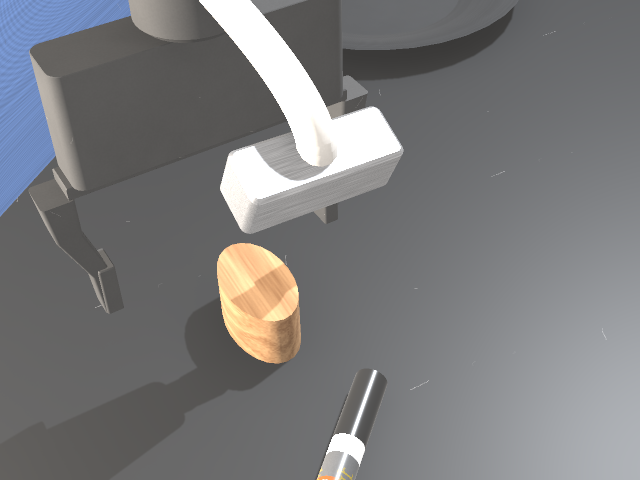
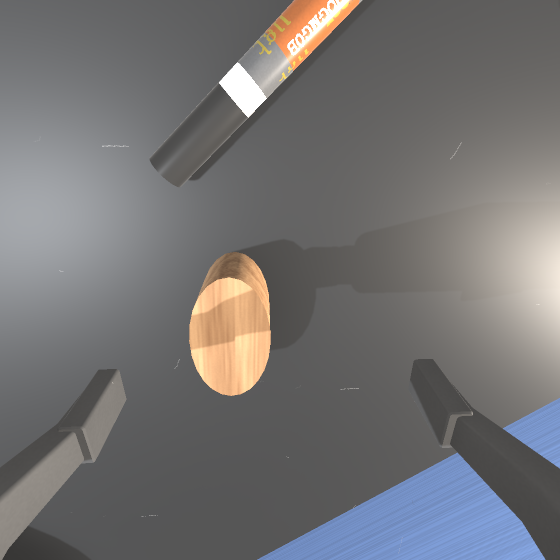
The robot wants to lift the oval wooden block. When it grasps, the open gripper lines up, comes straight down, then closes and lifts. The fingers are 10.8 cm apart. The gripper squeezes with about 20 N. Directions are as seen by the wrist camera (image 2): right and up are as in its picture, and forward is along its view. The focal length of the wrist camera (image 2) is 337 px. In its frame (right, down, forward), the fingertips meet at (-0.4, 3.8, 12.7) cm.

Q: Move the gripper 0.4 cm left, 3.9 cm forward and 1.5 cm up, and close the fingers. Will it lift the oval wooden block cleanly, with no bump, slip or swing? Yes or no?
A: Yes

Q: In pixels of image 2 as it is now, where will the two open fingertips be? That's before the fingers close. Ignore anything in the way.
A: (151, 328) and (371, 322)

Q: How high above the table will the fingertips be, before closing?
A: 1.5 cm
